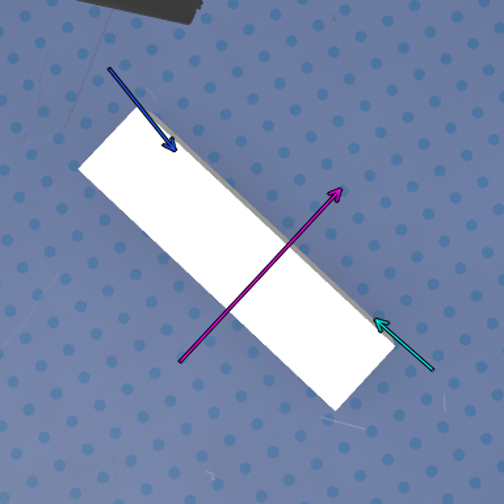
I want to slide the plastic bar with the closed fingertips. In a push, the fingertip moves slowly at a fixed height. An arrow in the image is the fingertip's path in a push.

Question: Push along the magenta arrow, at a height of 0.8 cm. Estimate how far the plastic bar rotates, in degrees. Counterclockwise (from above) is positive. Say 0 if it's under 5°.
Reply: 53
